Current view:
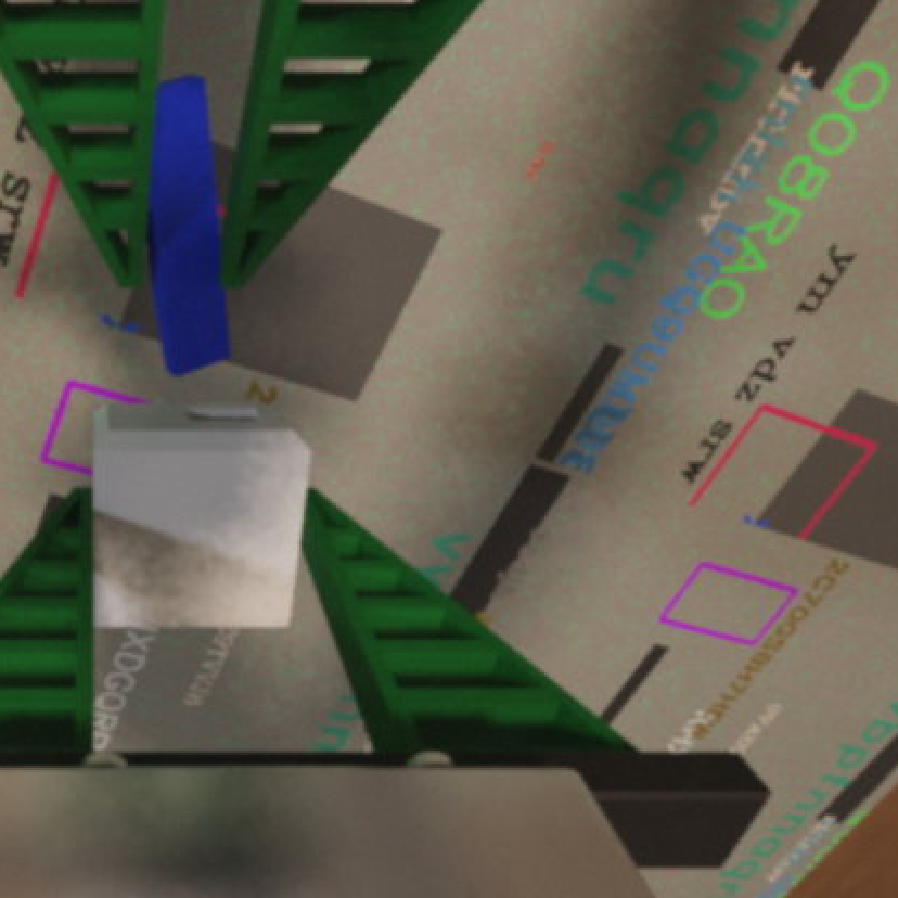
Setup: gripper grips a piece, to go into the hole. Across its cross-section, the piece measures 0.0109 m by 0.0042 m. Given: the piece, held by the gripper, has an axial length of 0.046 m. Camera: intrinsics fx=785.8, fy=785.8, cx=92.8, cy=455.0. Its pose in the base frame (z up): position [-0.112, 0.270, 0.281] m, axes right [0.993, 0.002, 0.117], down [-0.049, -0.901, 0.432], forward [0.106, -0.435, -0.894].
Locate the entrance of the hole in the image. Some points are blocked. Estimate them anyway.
(222, 414)
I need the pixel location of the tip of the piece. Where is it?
(198, 363)
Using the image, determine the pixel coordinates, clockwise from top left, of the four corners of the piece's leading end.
(165, 368), (219, 349), (231, 358), (175, 378)
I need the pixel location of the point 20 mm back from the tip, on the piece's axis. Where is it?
(184, 255)
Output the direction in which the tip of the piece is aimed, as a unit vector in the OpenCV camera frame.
[0.18, 0.79, 0.58]
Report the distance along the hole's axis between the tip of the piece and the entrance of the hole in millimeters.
8.2 mm
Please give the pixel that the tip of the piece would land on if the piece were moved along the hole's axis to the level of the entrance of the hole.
(195, 407)
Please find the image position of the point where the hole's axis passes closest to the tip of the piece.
(225, 370)
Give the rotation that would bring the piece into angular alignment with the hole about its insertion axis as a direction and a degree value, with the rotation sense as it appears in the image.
clockwise 20 deg
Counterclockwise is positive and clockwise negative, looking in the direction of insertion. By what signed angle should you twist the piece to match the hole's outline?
-20°
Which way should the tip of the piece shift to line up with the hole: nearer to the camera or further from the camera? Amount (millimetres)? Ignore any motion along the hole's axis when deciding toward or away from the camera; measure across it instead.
nearer, 2.8 mm
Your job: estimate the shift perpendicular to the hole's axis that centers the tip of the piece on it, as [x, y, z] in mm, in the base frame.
[3.9, 0.1, 4.0]
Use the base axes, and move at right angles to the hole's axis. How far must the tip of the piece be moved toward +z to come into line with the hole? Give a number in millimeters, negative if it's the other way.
4.0
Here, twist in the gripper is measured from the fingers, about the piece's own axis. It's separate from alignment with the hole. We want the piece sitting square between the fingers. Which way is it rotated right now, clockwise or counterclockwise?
Right now it's rotated counterclockwise, by 21°.
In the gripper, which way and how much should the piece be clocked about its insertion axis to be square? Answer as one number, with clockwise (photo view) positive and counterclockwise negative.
21°
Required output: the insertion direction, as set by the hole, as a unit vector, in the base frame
[0.00, -1.00, 0.01]
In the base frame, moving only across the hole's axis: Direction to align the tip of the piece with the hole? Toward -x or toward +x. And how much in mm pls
+x, 3.9 mm
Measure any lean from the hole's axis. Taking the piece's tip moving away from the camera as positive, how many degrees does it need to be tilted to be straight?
-13°
